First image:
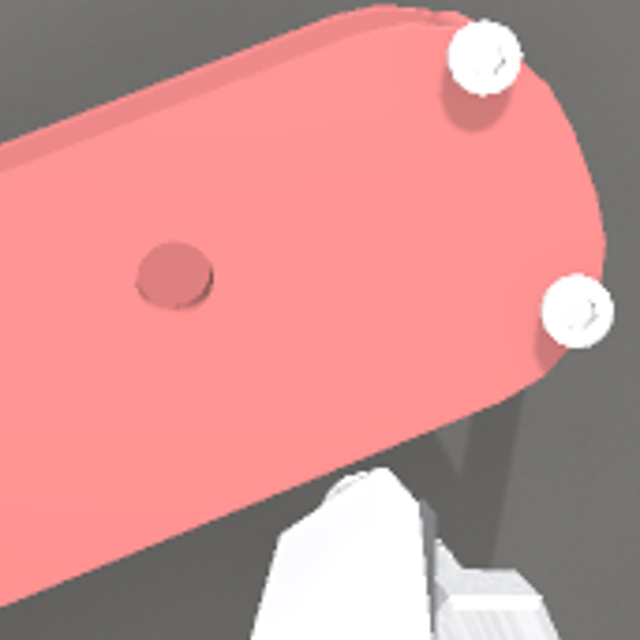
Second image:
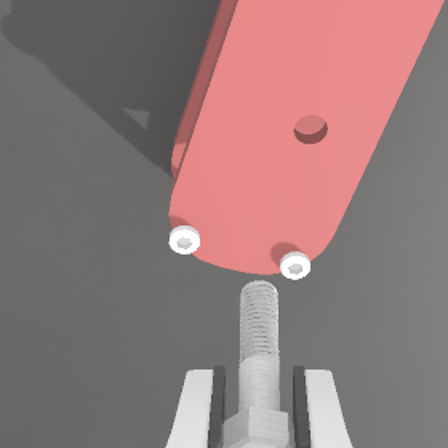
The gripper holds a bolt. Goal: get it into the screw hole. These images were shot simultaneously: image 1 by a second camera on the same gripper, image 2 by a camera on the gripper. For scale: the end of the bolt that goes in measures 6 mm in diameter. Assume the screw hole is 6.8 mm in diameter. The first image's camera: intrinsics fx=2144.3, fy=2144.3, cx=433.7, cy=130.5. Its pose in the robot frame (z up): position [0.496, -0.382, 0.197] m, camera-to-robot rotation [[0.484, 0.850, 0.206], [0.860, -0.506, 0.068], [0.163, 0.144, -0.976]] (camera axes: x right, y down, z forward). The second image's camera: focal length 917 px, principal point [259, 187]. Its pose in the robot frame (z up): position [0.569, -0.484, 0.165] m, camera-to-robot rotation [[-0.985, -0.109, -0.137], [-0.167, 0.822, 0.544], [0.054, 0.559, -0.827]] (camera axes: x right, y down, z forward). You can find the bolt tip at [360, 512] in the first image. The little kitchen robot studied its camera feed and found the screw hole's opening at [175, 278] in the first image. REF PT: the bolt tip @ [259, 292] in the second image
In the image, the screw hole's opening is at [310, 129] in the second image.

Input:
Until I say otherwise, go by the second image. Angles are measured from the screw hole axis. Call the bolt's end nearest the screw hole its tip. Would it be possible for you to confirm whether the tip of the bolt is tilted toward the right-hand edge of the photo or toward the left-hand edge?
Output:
It is tilted toward the right-hand edge.

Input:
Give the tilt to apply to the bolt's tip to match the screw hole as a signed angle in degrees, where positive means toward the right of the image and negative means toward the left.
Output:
-4°

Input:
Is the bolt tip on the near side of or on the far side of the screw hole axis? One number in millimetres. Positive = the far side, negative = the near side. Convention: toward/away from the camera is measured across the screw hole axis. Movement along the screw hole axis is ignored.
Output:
2.0

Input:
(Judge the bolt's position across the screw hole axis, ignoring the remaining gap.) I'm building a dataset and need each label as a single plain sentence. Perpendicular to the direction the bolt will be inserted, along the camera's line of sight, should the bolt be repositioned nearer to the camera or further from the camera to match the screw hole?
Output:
It should be repositioned nearer to the camera.

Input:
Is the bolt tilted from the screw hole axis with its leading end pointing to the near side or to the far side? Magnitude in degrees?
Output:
5 deg to the near side

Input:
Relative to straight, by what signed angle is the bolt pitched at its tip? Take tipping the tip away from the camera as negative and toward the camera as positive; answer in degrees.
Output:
+5°

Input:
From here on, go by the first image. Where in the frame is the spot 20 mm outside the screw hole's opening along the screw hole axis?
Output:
[186, 331]

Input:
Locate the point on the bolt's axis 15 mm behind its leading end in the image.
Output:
[414, 583]

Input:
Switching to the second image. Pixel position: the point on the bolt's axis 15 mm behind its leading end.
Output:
[259, 365]

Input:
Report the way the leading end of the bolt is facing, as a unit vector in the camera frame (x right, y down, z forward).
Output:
[0.00, -0.63, 0.78]

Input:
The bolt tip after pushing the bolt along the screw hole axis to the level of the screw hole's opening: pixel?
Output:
[247, 147]

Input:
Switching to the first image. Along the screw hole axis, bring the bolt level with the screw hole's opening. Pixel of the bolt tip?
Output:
[296, 356]

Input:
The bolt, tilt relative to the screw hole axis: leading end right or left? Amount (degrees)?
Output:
6 deg left
